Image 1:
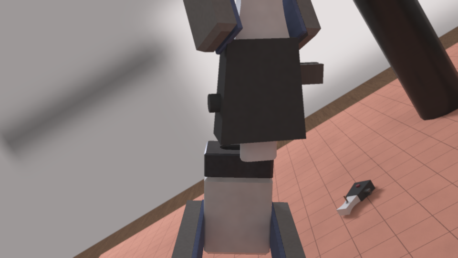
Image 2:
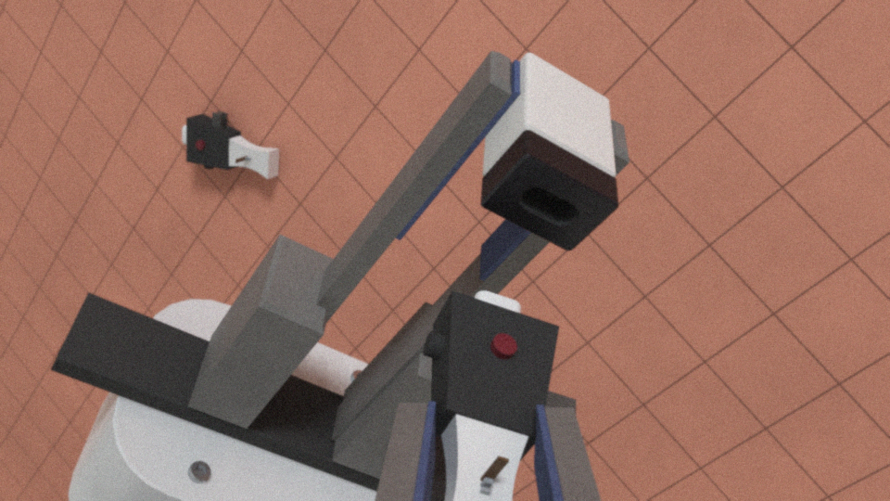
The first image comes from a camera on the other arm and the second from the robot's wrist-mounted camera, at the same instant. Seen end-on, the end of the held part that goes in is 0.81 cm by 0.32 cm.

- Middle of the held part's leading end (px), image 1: (258, 158)
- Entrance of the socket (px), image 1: (238, 147)
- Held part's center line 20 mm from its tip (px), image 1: (258, 67)
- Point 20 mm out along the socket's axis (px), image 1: (240, 71)
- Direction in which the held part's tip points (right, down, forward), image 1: [0.02, 0.97, 0.26]
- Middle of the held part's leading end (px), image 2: (497, 301)
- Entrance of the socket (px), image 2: (549, 206)
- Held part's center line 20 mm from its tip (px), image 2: (487, 401)
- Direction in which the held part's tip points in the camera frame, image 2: [0.12, -0.71, 0.70]
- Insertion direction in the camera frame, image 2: [0.08, -0.71, 0.70]
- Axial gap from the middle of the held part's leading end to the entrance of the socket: 3 mm
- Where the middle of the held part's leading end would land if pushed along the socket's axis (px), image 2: (498, 287)
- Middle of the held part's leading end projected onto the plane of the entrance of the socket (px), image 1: (258, 172)
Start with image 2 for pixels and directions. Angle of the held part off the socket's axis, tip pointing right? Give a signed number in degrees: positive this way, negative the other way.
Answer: 2
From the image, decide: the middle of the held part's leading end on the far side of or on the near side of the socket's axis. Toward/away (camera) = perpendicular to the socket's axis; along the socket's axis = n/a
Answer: Far side
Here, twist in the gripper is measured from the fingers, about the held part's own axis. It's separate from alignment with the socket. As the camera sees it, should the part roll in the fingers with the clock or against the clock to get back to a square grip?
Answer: against the clock
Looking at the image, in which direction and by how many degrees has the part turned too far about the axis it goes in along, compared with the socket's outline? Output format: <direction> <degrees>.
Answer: counterclockwise 12
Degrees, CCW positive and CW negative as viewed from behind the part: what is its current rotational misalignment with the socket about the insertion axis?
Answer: 12°
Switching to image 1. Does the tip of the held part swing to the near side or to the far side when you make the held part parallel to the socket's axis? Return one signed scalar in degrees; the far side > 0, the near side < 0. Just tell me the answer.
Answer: -1
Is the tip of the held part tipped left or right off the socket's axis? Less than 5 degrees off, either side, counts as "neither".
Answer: neither
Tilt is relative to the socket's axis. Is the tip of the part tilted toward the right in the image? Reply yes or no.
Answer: yes
